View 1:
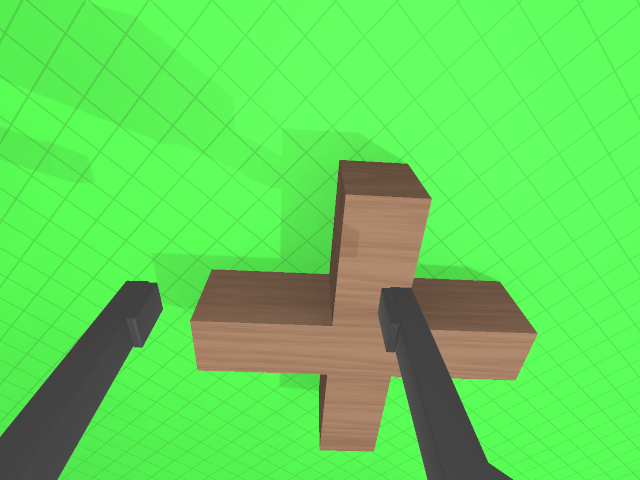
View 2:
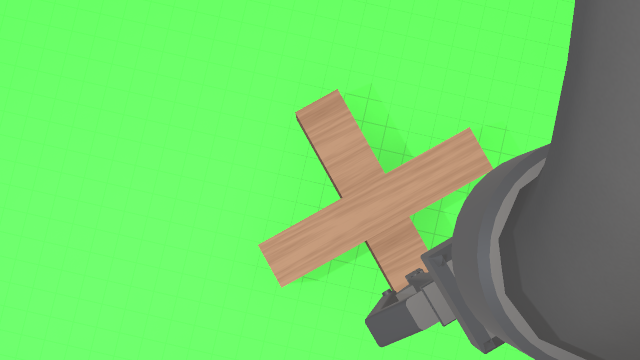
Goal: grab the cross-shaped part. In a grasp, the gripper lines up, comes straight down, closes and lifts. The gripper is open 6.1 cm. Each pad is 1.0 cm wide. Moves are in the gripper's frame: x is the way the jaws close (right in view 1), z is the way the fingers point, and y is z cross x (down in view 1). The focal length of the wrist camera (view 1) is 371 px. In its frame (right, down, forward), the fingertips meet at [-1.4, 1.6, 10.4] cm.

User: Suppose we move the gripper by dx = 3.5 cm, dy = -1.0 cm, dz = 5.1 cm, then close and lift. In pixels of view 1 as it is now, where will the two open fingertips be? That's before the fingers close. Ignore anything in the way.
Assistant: [295, 194] and [451, 199]

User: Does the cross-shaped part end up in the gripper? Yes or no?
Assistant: Yes
